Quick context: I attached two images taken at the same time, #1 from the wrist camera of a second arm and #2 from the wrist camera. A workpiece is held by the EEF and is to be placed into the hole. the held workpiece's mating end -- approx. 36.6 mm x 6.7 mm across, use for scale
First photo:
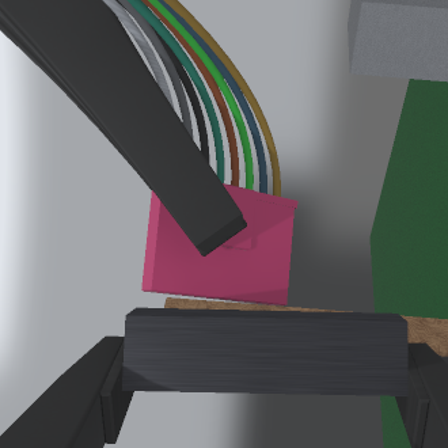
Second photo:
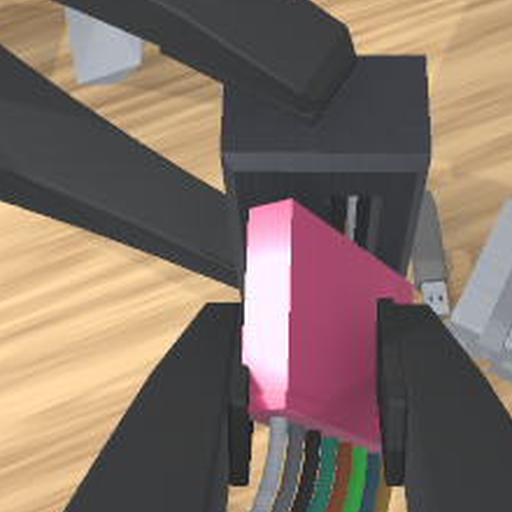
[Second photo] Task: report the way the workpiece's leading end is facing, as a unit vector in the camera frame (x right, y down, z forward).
[0.00, -0.90, 0.43]
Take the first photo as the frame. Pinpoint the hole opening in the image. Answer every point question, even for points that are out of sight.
(251, 312)
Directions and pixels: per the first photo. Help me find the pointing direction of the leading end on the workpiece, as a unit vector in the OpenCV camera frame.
[-0.08, 0.99, -0.10]
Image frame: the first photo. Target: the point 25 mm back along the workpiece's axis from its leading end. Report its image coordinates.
(226, 199)
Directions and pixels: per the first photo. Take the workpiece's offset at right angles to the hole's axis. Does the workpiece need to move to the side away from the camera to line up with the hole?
Yes
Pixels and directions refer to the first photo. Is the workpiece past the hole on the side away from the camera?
No
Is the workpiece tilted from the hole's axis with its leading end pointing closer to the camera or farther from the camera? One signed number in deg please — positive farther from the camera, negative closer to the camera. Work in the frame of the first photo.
1
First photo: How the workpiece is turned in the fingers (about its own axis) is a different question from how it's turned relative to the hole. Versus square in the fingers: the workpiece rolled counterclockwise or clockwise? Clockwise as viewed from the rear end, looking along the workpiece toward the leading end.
Counterclockwise
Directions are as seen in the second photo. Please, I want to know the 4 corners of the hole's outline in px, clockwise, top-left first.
(330, 196), (382, 196), (367, 300), (325, 299)
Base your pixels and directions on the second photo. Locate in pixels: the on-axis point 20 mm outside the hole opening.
(352, 378)
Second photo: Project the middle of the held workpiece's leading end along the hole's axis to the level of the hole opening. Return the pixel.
(337, 228)
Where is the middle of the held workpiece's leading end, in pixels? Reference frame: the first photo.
(217, 298)
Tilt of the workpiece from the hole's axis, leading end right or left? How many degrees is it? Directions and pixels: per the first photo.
Left, 3°
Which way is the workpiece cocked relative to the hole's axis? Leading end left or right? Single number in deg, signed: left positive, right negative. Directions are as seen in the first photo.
3
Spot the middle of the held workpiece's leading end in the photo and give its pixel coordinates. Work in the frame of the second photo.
(338, 248)
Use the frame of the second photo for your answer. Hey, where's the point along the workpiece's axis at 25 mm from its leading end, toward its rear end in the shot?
(337, 419)
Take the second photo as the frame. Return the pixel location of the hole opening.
(351, 253)
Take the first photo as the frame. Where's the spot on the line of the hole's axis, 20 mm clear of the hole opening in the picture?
(253, 233)
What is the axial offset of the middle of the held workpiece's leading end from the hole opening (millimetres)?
3.2 mm
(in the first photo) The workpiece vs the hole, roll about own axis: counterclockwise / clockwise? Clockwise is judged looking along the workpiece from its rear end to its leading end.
Counterclockwise
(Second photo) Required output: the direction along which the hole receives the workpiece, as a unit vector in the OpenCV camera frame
[0.00, -0.87, 0.49]
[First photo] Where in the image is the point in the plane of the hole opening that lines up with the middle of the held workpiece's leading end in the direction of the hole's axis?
(216, 311)
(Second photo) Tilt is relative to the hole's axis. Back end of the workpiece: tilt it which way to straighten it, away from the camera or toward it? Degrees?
Toward the camera, 3°
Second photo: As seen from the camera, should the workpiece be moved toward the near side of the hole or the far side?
far
